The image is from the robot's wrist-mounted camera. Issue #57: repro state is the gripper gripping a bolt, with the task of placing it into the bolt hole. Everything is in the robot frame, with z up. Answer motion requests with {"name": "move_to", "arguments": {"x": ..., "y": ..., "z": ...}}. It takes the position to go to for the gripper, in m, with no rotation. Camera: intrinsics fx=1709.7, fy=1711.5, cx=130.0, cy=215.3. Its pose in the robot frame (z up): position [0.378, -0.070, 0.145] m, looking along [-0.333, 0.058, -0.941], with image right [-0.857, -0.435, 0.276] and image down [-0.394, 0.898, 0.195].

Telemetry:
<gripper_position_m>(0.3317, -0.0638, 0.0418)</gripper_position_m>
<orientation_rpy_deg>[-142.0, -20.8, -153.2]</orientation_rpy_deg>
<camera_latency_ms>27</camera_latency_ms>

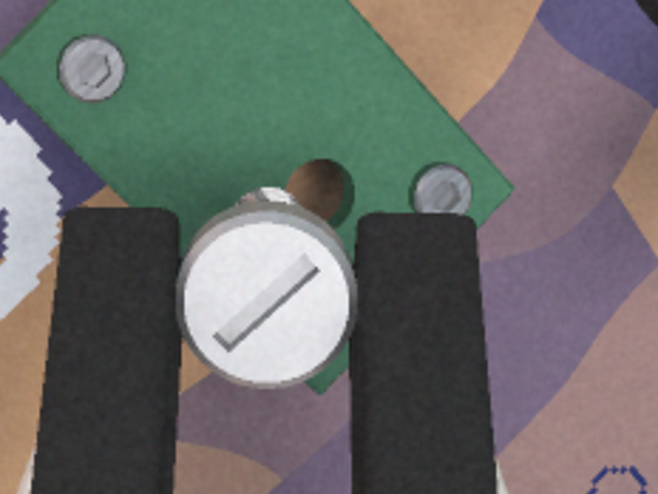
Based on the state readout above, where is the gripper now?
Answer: (0.3317, -0.0638, 0.0418)

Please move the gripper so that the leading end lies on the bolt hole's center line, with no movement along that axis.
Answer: {"name": "move_to", "arguments": {"x": 0.3222, "y": -0.0674, "z": 0.0418}}

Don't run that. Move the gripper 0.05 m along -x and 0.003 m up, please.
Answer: {"name": "move_to", "arguments": {"x": 0.2817, "y": -0.0638, "z": 0.0448}}

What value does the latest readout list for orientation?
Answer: [-142.0, -20.8, -153.2]
